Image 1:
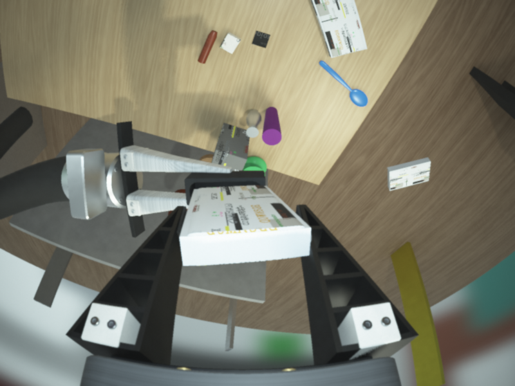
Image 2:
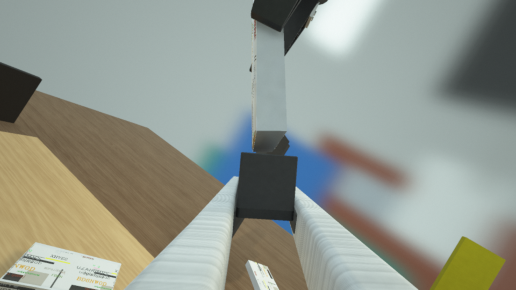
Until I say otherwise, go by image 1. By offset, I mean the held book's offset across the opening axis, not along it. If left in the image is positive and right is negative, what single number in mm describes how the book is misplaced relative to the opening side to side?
-6.5 mm

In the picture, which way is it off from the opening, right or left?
right

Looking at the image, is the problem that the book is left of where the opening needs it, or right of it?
It's right of it.

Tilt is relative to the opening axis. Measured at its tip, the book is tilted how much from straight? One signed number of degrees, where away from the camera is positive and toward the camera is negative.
+7°

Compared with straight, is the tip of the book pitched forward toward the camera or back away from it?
The tip is pitched back away from the camera.

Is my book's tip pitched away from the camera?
Yes.

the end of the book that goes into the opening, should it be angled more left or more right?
right

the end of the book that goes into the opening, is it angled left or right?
left
